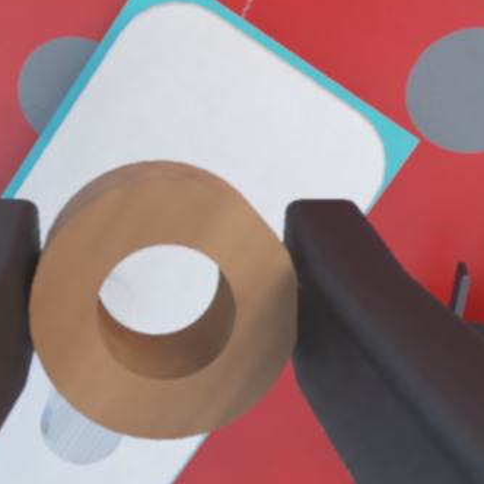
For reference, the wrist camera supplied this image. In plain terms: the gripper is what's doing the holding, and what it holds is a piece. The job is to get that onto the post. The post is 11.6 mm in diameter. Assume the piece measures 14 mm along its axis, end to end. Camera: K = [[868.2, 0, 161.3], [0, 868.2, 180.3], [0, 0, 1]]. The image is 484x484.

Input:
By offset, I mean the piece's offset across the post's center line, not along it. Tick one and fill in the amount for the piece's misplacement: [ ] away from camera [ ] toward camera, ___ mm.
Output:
Toward camera, 25.9 mm
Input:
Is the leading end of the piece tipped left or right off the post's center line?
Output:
Left
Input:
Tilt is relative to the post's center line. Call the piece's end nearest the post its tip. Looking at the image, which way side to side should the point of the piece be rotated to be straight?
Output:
Right
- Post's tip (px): [81, 429]
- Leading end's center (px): [157, 275]
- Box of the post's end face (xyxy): [49, 399, 114, 460]
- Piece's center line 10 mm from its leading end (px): [163, 301]
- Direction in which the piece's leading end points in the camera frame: [-0.07, -0.17, 0.98]
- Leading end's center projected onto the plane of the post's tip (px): [157, 252]
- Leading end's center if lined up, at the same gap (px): [73, 470]
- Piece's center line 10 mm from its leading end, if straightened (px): [157, 301]
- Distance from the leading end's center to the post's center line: 26.7 mm
